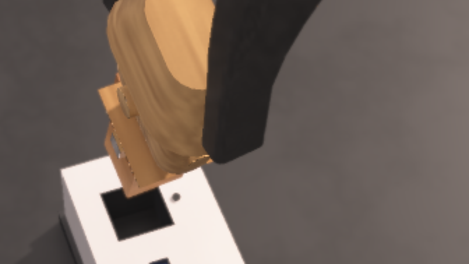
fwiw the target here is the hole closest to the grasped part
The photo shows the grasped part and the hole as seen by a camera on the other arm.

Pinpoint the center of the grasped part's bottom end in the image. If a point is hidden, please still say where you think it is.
(142,162)

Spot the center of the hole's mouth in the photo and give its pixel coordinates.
(136,209)

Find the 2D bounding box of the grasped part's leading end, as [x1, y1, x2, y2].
[107, 130, 177, 195]

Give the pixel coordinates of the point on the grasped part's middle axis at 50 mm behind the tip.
(173,79)

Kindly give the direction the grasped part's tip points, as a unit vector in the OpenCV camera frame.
[-0.11, 0.26, 0.96]

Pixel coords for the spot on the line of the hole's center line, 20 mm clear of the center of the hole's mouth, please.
(137,161)

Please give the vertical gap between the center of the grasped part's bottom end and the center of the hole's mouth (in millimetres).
16.0 mm

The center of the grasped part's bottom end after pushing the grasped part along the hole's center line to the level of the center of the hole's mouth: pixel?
(142,201)

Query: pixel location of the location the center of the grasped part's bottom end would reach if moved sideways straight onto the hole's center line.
(137,171)

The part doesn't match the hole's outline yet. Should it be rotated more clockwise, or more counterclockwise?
It should be rotated more clockwise.

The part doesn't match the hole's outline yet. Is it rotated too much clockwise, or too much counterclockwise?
It's rotated too much counterclockwise.

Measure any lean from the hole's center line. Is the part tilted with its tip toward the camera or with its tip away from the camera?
It's tilted 16° with its tip away from the camera.

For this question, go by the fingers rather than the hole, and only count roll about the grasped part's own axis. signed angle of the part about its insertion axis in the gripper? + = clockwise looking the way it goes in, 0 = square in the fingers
+6°

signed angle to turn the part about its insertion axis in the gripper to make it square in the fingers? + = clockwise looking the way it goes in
-6°

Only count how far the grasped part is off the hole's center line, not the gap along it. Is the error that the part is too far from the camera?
Yes

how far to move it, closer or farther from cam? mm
closer, 2.2 mm
